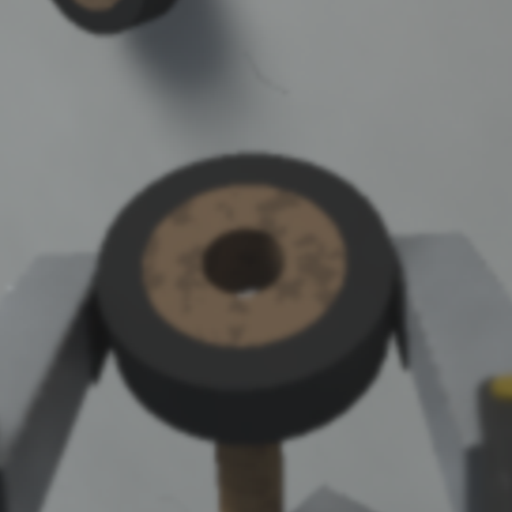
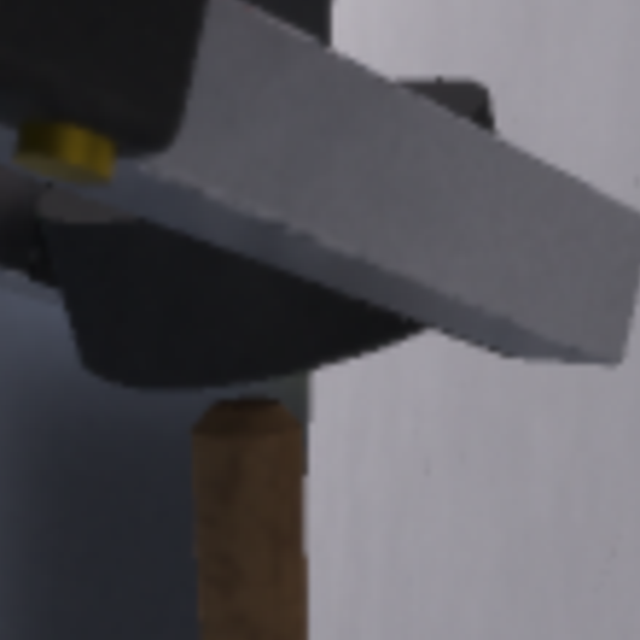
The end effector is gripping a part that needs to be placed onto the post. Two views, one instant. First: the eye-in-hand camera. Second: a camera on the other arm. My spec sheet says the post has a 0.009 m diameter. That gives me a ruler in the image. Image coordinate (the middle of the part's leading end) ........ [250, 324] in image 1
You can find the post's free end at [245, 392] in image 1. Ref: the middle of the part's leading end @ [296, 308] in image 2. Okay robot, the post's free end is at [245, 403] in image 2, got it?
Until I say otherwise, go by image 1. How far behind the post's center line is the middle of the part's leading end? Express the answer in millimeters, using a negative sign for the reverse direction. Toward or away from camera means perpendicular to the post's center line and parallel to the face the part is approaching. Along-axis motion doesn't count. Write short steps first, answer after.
Image 1: leading end at [250, 324], post at [245, 392]
Image 2: leading end at [296, 308], post at [245, 403]
Let g be the gap along the axis, d the offset away from image 1's camera, and s the offset to the right in image 1
s ≈ 1.0 mm
In image 1 it looks 8.4 mm out along the axis: 0.72 g + 0.7 d = 8.4
In image 2 it looks 7.2 mm out along the axis: 0.98 g + 0.12 d - 0.13 s = 7.2
Solving: g = 6.9 mm, d = 4.9 mm
So: 4.9
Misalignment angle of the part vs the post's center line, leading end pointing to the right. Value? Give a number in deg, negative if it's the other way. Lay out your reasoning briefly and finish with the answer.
Leading end at [250, 324]
10 mm back along its center line: [245, 276]
If it were straight, that would be at [247, 261]
The difference has a component of 3.2 px to the left
At about 8.3 px/mm, that's 3.2 / 8.3 = 0.4 mm
Its rear end leans asin(0.4 / 10) = 2° that way, so its leading end points to the right
So: 2
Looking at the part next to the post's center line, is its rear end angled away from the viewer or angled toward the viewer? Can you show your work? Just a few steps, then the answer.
If it were straight, the part would be seen about 49° from end-on
It's seen about 35° from end-on
Its rear end leans 49 - 35 = 14° toward the viewer, so its leading end points away from the viewer
So: Toward
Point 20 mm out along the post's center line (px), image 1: [239, 267]
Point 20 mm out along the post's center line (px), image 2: [235, 139]
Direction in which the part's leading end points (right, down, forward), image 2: [0.24, 0.88, 0.41]
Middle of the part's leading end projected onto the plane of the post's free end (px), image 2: [299, 395]
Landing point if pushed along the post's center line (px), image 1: [252, 364]
